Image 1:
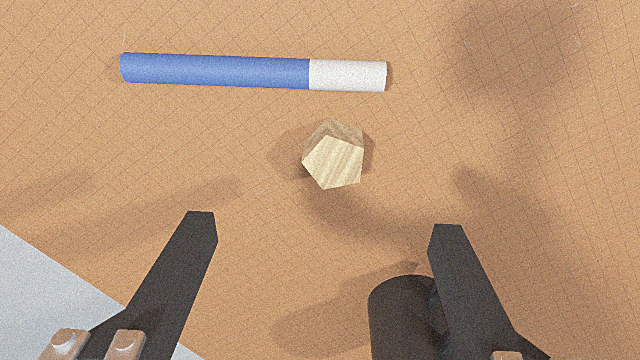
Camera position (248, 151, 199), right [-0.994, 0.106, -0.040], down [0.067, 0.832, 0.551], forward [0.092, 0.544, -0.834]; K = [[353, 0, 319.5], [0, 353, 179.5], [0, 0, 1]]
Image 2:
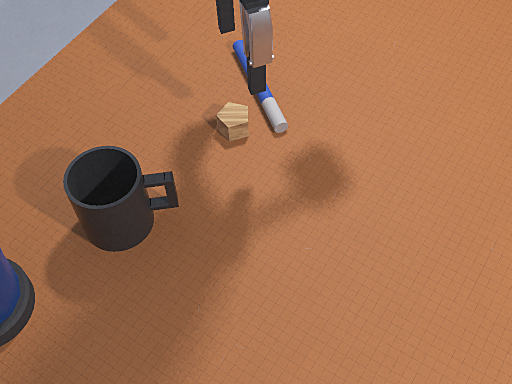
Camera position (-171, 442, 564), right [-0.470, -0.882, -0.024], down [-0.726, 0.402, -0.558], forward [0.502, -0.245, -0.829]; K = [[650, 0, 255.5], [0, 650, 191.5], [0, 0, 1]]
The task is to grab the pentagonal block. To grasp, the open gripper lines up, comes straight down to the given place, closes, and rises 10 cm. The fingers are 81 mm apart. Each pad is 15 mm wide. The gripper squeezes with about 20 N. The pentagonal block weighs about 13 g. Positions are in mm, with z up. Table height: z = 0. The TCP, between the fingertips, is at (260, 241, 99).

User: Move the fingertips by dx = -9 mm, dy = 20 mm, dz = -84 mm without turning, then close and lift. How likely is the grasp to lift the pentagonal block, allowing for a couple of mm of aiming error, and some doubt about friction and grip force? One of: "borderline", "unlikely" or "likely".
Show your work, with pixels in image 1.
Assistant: Open fingertips: (278, 159) and (413, 166)
Their height above the table: 15 mm
Way in: clear.
The fingers overlap it by 9 mm from their tips.
Width at the pads: 34 mm
Once gripped, the pads press on it head-on.
Weight: about 13 g
Center of mass: (334, 154), 4 mm horizontally from the middle of where it's gripped
The pads can hold that.
Answer: likely
